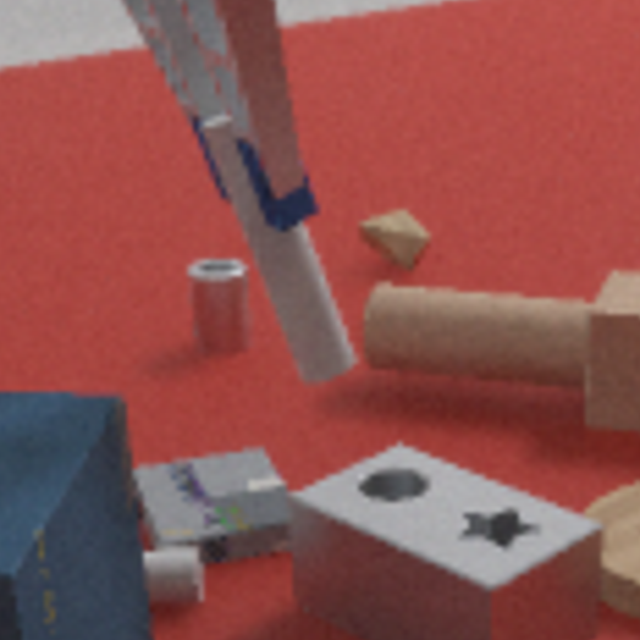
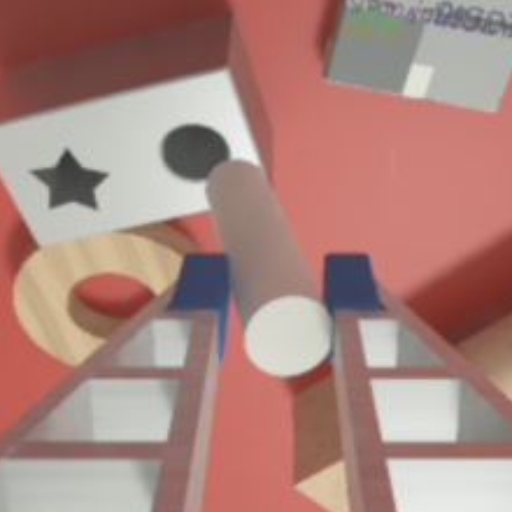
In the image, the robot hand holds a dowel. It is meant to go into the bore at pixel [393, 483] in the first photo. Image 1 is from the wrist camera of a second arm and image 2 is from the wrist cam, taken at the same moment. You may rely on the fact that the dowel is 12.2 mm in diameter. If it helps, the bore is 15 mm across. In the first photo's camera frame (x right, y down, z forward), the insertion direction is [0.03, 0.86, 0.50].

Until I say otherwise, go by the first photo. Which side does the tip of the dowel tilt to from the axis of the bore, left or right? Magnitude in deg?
18 deg right
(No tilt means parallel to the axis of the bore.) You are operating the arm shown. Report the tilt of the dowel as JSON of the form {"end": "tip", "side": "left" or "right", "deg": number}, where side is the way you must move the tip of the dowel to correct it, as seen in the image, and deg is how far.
{"end": "tip", "side": "left", "deg": 18}
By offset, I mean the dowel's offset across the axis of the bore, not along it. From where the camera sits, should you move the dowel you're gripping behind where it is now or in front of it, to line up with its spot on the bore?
In front
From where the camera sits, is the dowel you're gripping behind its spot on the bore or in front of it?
Behind
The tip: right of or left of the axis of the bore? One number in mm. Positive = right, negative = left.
-13
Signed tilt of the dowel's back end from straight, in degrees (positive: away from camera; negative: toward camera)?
+2°
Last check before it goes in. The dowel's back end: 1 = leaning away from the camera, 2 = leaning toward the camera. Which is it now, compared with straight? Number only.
1
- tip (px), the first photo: (328, 369)
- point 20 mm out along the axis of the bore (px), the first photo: (391, 399)
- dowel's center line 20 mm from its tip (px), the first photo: (295, 283)
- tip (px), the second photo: (236, 188)
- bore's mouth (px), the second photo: (194, 154)
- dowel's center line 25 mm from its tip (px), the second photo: (255, 241)
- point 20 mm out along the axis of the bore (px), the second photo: (187, 209)
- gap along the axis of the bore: 25 mm
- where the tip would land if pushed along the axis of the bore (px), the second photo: (241, 119)
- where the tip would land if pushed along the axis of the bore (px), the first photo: (333, 475)
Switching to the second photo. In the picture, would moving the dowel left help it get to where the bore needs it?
Yes
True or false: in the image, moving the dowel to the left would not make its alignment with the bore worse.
True
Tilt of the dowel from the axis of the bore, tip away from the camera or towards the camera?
away
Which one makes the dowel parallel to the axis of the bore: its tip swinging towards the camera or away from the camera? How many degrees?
16 deg towards
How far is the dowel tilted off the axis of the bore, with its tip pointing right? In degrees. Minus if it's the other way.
-8
